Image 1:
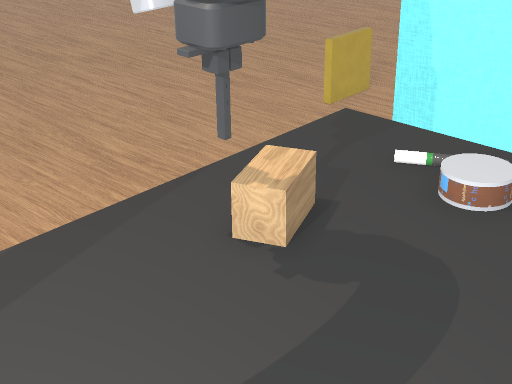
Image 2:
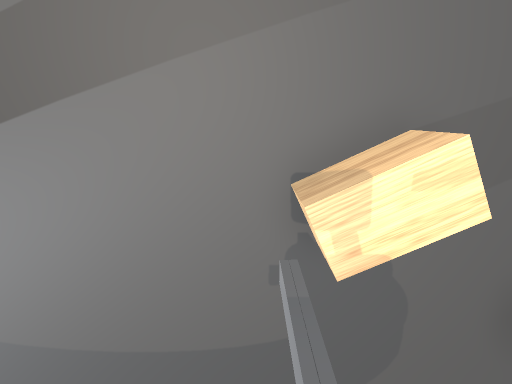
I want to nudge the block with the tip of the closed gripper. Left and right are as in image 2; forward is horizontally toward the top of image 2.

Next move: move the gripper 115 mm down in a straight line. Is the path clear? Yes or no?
Yes
